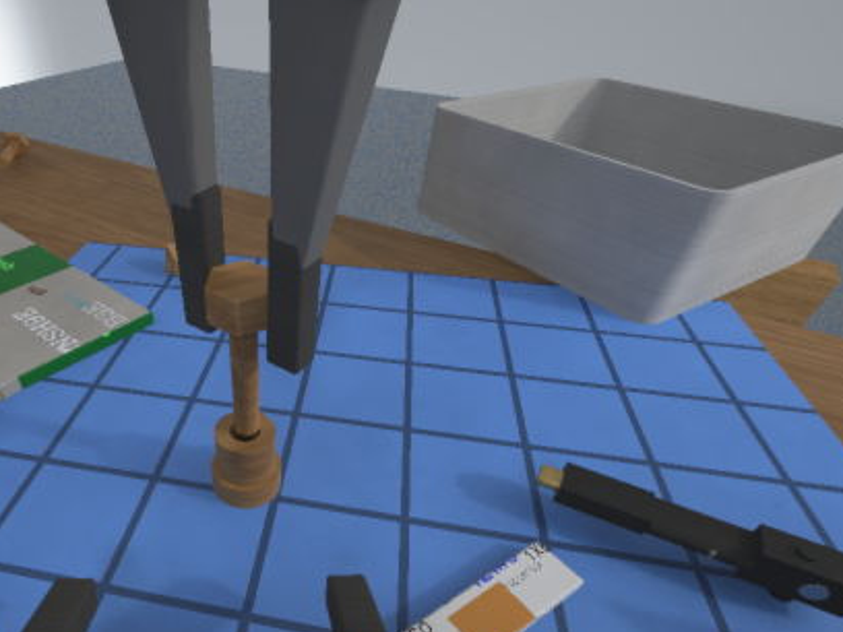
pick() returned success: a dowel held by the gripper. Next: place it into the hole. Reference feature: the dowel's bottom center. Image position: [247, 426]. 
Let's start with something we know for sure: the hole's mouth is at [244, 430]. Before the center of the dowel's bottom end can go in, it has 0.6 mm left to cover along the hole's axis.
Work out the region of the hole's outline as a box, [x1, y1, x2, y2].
[230, 420, 258, 440]

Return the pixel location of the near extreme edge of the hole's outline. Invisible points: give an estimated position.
[245, 440]

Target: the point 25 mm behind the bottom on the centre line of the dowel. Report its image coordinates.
[244, 363]

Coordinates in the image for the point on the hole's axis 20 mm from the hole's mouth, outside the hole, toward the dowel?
[242, 379]

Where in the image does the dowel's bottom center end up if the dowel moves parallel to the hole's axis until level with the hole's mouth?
[247, 427]

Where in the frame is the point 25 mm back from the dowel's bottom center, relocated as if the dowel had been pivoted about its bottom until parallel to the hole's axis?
[244, 360]

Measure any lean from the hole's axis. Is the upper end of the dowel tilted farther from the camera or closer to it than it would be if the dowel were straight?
closer

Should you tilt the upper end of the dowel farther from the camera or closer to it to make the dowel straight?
farther
